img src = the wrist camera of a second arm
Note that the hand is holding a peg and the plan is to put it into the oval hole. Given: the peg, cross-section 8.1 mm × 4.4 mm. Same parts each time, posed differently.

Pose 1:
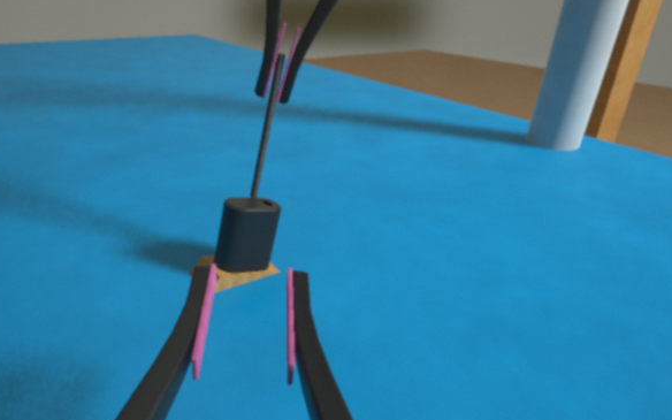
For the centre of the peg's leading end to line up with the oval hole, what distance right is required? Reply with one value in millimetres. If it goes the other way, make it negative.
8.4
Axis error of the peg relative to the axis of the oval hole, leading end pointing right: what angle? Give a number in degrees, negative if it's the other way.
0.0
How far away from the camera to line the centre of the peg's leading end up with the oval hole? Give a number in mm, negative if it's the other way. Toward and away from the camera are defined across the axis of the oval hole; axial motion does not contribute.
-3.7
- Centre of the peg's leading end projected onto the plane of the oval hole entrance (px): (253, 198)

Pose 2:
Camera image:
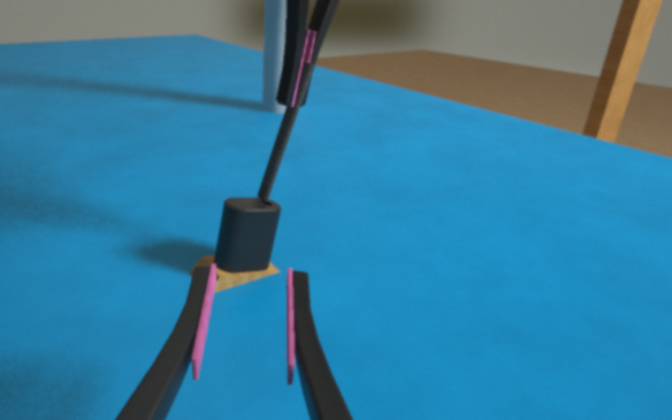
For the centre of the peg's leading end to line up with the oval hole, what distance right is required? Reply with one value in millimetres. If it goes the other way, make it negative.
3.2
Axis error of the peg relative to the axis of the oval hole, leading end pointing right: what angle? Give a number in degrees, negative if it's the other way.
-6.6
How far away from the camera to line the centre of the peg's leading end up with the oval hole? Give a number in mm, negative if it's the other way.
-4.9
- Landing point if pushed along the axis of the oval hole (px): (262, 199)

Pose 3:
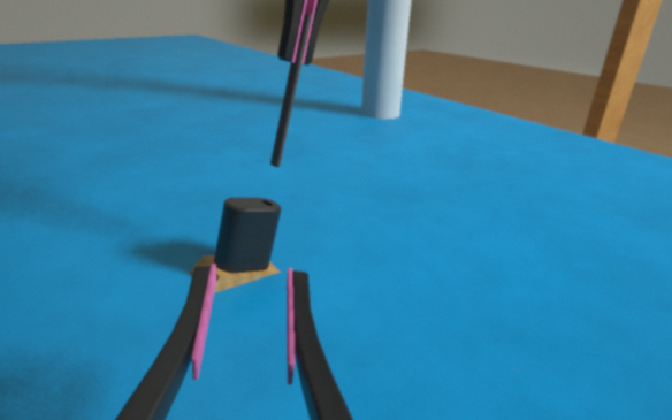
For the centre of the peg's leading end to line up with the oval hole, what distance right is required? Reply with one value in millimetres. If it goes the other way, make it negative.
0.0
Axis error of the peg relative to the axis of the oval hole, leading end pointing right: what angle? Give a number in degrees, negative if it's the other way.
0.0
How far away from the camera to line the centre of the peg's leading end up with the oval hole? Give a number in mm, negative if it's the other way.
0.0
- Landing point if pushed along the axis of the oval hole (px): (267, 202)

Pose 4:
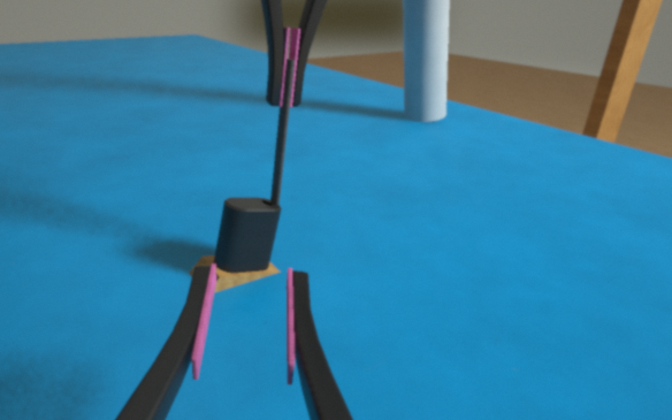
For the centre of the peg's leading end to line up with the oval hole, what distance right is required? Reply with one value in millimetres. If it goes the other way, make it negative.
-4.3
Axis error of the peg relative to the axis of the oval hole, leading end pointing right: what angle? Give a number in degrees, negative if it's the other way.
5.8
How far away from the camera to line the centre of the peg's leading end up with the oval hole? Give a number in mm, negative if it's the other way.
-1.9
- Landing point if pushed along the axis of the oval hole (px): (274, 203)

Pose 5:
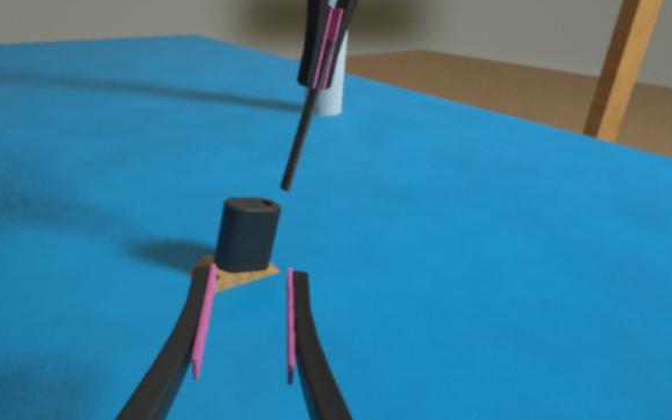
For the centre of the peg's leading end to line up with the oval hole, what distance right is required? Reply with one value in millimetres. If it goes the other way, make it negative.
-7.8
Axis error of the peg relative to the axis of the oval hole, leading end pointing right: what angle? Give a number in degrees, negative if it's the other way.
-4.5
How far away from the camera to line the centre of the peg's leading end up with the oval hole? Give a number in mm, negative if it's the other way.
9.6
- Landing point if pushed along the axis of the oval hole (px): (279, 211)
